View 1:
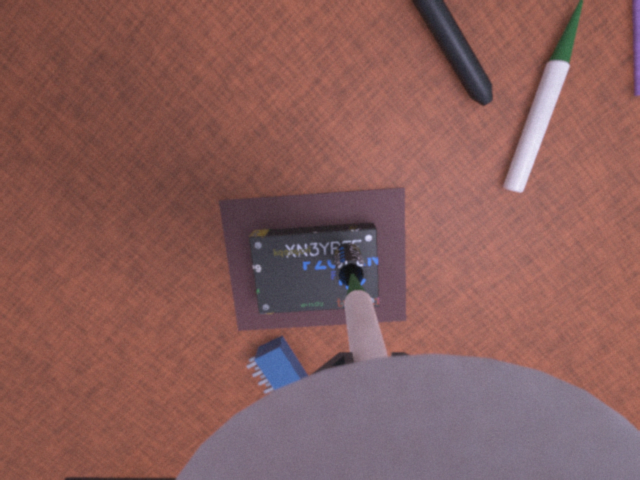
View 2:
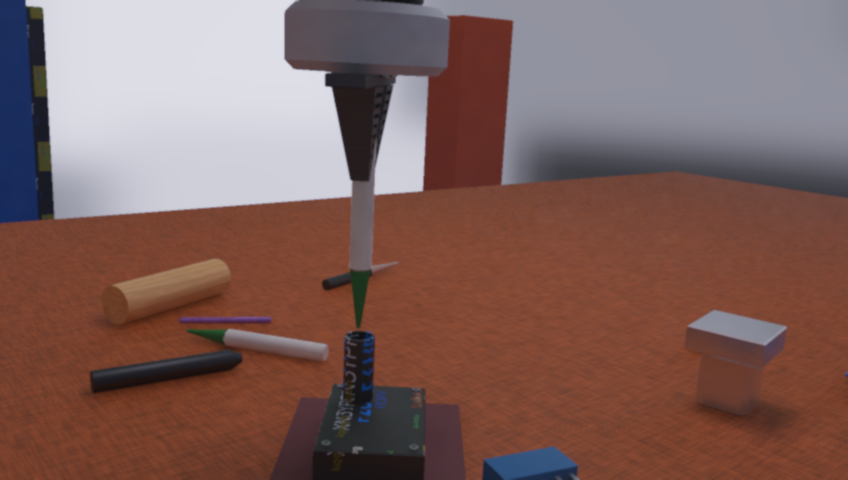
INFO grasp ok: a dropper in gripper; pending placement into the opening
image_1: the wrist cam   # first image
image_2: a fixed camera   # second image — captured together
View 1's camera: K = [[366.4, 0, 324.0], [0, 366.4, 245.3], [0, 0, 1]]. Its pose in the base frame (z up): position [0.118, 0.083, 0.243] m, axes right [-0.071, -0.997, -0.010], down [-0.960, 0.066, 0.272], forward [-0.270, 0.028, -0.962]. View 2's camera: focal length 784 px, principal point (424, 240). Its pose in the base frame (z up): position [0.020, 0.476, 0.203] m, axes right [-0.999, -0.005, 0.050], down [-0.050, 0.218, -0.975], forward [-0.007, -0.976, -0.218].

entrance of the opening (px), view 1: (351, 275)
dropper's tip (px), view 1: (352, 275)
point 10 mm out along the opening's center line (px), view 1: (352, 281)
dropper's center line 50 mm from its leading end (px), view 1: (361, 320)
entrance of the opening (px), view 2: (359, 335)
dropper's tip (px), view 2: (358, 327)
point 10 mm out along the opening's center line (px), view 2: (360, 317)
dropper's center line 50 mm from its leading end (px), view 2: (361, 236)
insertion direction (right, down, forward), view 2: [-0.05, 0.97, 0.22]
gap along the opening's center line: 4.2 mm
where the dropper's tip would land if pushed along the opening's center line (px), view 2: (358, 335)
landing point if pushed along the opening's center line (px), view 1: (352, 273)
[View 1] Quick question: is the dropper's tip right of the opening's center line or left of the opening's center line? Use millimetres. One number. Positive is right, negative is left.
0.7
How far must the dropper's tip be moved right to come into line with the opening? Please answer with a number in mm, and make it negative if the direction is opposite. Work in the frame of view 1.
-0.7
